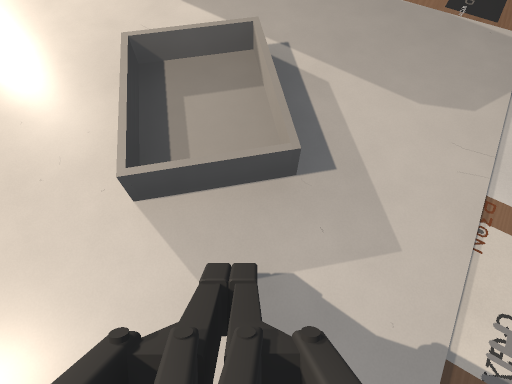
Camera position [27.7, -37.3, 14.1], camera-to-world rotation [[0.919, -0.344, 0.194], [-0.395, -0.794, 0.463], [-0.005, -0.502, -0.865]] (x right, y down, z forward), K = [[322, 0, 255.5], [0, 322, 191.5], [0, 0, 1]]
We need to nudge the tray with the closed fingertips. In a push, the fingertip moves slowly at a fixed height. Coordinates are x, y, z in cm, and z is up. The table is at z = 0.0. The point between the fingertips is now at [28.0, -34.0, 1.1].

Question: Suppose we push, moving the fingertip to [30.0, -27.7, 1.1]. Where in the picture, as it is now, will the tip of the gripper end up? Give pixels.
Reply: [223, 153]

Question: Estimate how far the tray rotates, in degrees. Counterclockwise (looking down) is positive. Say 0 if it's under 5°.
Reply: 0

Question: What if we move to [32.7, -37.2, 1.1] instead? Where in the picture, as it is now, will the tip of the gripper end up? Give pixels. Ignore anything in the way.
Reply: [378, 316]

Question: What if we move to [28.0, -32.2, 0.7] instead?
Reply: [217, 252]
